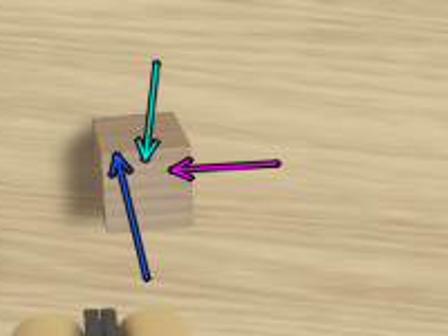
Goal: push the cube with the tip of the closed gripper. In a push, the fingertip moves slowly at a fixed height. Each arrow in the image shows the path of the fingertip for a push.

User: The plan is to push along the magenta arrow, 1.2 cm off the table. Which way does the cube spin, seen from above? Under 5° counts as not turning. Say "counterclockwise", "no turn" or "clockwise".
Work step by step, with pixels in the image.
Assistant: The push goes from (277, 163) to (172, 170).
In the image, it goes mostly left.
The center of mass is at (141, 170).
The push's line passes through the center of mass.
Pushing left, through the center of mass, slides it with almost no turn.
Answer: no turn
